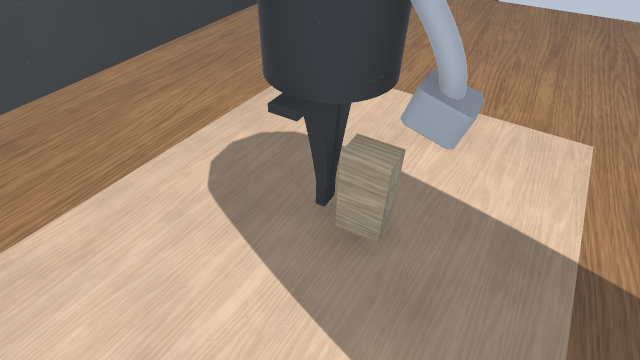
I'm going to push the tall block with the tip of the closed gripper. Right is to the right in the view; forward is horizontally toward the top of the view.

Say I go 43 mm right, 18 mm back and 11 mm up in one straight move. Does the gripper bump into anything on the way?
Yes
